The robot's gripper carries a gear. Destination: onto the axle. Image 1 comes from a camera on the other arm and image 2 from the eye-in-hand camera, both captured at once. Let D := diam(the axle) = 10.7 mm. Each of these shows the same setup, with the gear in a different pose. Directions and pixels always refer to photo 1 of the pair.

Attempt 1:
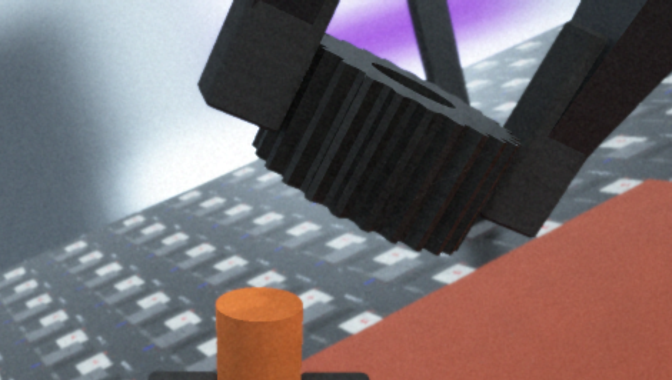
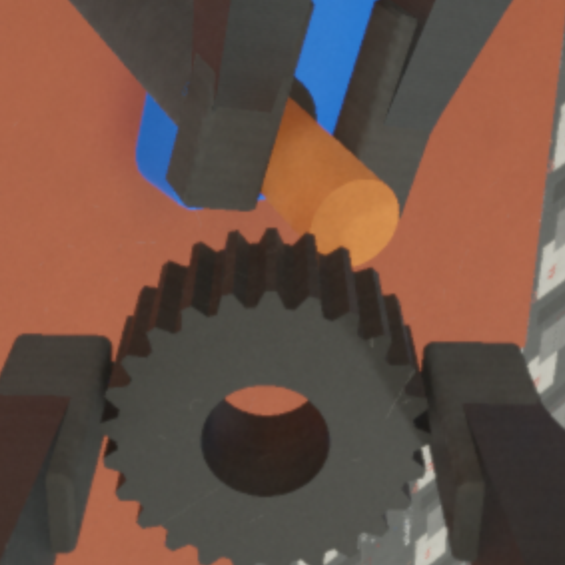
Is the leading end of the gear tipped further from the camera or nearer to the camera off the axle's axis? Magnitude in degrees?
0 deg
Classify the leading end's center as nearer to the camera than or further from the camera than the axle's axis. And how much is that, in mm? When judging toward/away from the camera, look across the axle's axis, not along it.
further, 12.0 mm
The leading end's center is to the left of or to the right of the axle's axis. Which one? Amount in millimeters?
right, 11.6 mm
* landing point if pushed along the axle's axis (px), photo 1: (351, 271)

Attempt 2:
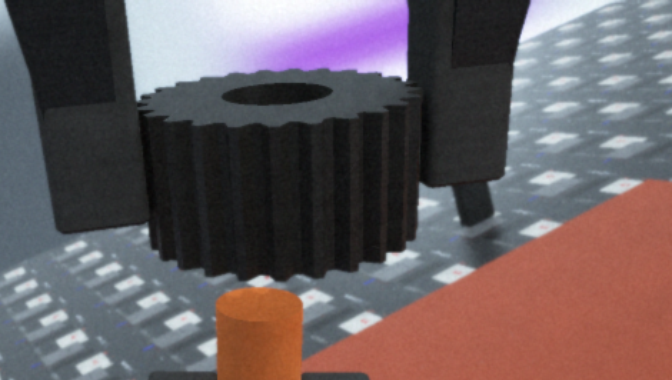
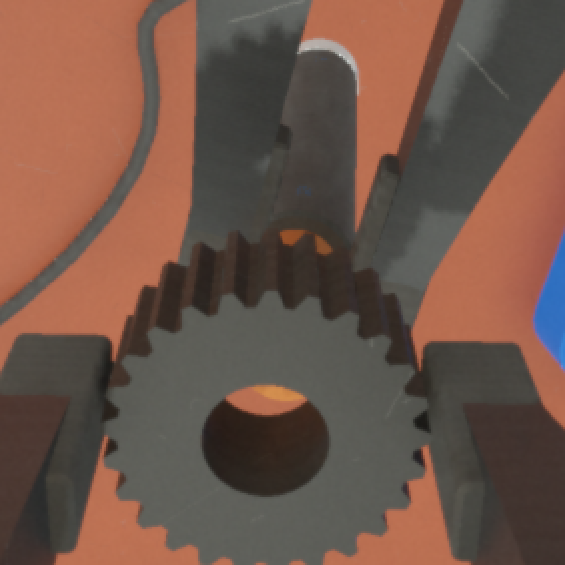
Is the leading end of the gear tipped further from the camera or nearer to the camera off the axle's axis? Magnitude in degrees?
further, 1 deg
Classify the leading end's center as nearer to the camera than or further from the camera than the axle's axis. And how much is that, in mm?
nearer, 4.6 mm
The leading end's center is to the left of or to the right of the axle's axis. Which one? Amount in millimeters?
right, 2.6 mm
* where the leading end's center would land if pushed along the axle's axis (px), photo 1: (280, 319)

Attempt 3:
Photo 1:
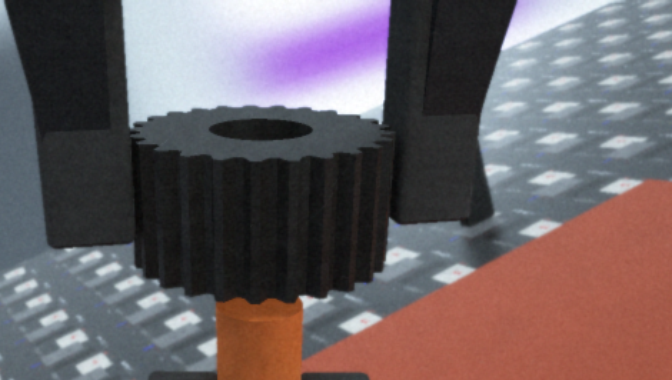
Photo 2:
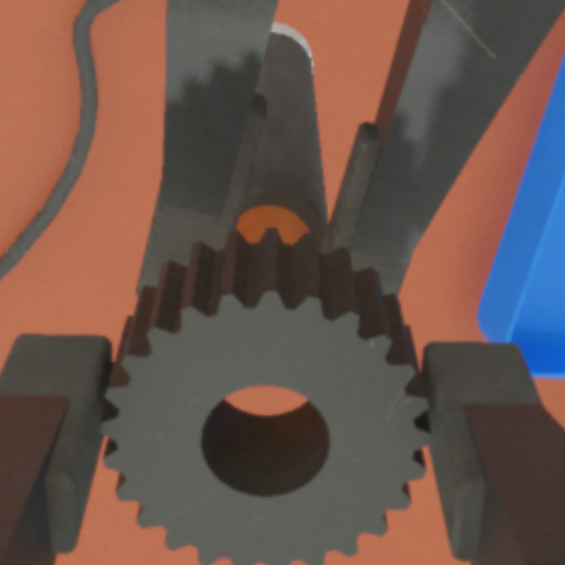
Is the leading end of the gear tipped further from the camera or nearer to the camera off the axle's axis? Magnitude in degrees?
0 deg
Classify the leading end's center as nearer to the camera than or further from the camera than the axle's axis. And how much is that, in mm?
0.0 mm
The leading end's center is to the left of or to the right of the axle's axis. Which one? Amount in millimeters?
0.0 mm
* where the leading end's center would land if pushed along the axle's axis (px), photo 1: (259, 303)

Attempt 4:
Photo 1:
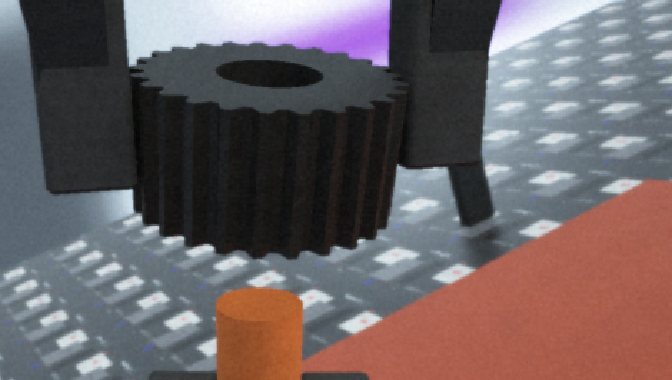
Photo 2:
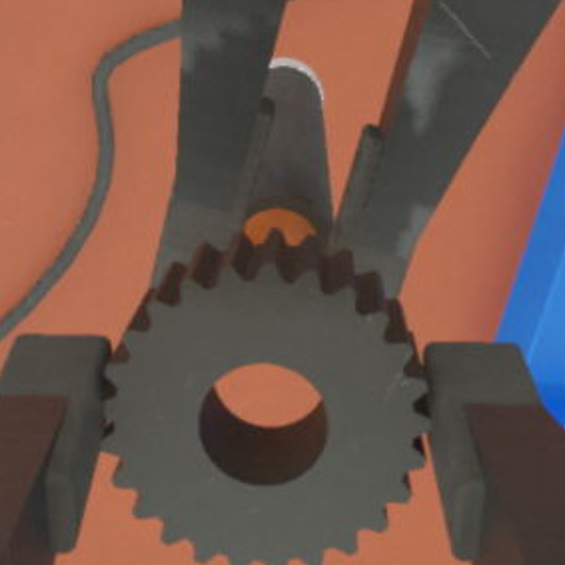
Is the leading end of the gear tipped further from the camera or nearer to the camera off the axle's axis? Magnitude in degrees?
further, 6 deg
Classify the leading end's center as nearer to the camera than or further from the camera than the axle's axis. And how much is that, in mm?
further, 0.3 mm
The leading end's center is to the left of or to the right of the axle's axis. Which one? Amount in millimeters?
right, 0.2 mm
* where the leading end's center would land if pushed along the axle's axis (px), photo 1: (260, 302)
